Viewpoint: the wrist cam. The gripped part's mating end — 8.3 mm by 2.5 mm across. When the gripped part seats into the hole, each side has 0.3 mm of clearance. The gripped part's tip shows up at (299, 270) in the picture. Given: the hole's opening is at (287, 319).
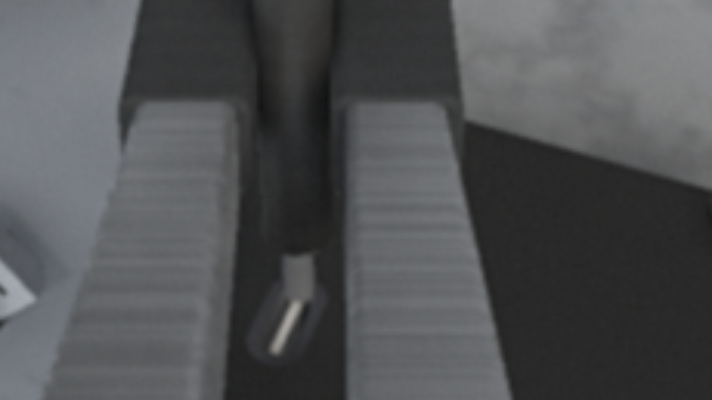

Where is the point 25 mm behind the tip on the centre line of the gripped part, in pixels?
(295, 37)
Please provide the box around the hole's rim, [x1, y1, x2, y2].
[258, 285, 314, 355]
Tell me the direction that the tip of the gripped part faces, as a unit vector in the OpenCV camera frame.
[0.00, 0.85, 0.52]
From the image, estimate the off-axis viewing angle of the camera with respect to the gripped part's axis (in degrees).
46°
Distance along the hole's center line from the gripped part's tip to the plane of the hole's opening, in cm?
0.55 cm
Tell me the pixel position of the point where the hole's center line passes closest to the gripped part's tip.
(292, 275)
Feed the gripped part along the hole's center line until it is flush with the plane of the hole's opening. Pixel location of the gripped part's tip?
(294, 314)
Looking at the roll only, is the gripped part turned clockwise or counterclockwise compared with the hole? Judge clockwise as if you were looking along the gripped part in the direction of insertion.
Counterclockwise
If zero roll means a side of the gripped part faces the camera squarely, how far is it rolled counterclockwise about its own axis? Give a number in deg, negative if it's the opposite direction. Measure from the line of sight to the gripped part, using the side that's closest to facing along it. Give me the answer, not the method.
-2
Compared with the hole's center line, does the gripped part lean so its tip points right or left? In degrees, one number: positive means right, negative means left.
6
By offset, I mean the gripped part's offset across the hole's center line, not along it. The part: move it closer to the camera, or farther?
Closer
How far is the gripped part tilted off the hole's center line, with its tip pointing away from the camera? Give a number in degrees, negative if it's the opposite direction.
1
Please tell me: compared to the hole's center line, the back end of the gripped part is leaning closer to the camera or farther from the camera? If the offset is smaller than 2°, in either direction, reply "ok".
ok
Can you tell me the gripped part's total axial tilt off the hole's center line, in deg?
6°
